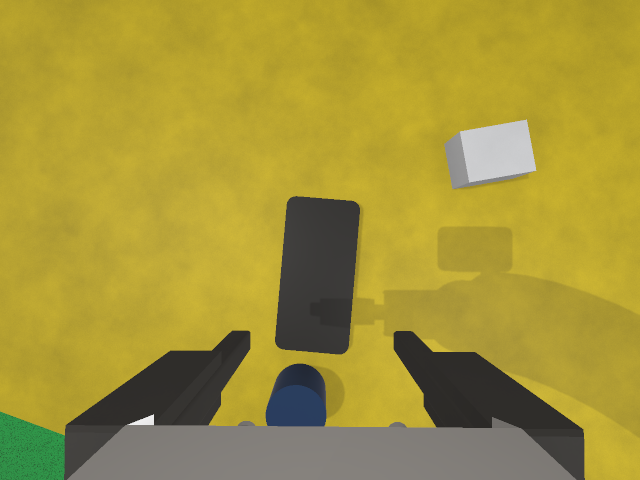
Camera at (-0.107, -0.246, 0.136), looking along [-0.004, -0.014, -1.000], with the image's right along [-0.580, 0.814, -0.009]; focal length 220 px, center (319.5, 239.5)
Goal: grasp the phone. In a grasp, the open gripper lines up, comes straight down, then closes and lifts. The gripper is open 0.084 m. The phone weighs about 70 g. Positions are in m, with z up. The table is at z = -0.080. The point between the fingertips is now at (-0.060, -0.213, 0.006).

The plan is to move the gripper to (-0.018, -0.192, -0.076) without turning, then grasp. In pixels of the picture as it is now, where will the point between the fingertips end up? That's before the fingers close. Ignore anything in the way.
(314, 351)

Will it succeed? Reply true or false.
false
